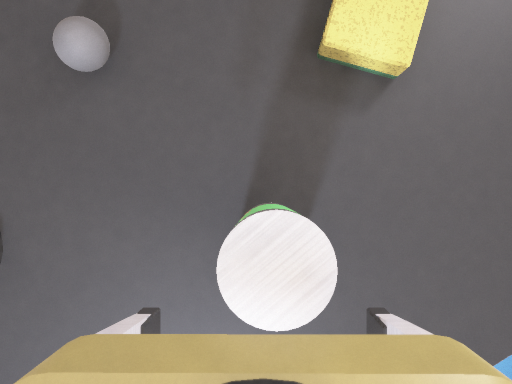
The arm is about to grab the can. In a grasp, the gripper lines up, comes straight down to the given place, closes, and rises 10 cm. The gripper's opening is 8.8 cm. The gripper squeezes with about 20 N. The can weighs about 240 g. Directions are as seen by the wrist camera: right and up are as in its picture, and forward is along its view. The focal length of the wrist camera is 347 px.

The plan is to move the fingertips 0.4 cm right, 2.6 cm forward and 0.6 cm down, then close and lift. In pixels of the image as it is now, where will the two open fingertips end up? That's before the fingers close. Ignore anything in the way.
(181, 320) and (357, 320)

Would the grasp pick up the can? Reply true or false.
false

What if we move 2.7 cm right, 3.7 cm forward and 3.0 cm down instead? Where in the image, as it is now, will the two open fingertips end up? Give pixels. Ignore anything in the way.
(229, 356) and (394, 356)

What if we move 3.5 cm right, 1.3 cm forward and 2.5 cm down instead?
(242, 369) and (431, 370)
